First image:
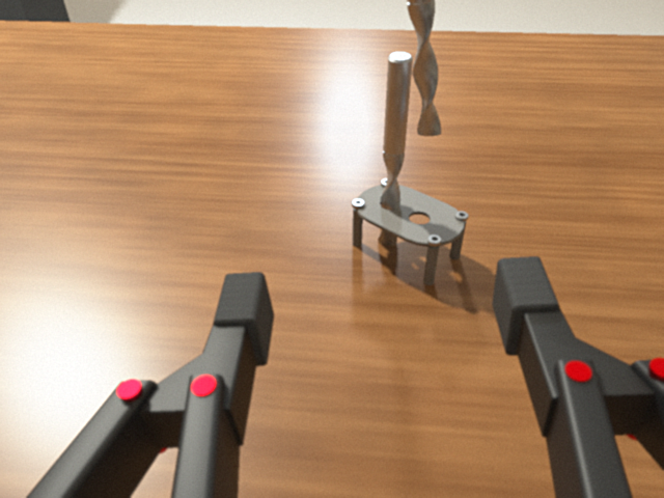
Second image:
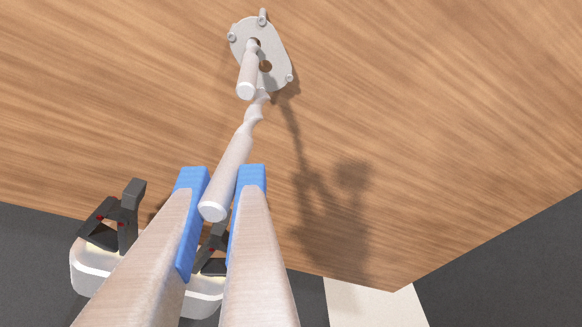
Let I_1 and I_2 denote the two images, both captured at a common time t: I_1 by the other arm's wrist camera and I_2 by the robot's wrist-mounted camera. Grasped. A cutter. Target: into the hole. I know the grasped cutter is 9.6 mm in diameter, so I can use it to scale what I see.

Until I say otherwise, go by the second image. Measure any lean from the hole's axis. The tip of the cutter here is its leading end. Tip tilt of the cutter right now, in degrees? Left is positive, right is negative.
-9°
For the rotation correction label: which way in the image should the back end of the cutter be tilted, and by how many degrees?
Right, 9°
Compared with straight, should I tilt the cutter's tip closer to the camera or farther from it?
Closer to the camera.
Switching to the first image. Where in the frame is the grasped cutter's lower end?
(429, 133)
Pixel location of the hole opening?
(419, 217)
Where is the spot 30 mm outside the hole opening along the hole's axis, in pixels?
(426, 159)
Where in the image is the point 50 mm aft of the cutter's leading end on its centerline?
(421, 4)
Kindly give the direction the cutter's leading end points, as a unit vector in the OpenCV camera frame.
[0.17, 0.75, 0.64]
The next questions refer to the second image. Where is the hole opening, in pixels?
(265, 66)
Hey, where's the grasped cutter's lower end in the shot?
(263, 94)
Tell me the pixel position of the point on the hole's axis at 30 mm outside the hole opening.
(264, 85)
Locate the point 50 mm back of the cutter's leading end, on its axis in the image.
(243, 140)
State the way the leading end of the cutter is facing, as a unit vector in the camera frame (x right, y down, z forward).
[0.10, -0.61, 0.79]
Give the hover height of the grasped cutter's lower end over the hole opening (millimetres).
42.0 mm
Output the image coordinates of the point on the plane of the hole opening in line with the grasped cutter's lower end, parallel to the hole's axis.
(265, 66)
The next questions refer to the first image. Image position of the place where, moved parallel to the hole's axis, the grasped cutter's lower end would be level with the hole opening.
(419, 217)
